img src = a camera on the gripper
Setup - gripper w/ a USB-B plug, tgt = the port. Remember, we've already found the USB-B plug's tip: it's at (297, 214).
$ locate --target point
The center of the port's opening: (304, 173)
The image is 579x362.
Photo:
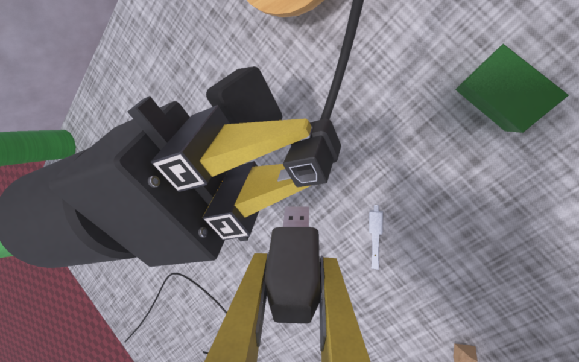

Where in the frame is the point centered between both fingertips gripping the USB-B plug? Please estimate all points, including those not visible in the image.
(294, 261)
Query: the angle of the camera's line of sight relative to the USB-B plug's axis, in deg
42.7 degrees
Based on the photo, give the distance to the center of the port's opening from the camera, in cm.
10.6 cm
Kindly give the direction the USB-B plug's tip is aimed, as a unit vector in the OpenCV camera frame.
[0.05, -0.60, 0.80]
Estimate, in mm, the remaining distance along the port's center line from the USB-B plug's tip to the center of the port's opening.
16 mm
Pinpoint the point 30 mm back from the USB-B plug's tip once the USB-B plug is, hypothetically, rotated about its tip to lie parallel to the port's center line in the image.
(268, 298)
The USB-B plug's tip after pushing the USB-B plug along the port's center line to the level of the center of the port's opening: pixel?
(308, 182)
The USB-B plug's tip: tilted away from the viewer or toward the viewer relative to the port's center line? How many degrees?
away, 11.9 degrees
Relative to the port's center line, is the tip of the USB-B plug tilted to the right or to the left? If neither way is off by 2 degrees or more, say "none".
left
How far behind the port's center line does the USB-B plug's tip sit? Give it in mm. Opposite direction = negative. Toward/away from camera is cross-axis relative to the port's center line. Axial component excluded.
3
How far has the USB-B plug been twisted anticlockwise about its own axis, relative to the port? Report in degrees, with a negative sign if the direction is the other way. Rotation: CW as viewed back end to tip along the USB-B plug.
-21.9
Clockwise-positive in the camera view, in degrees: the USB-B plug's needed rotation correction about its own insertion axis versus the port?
-21.9°
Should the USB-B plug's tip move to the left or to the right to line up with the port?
left
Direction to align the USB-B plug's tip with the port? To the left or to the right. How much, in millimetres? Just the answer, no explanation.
left, 2 mm
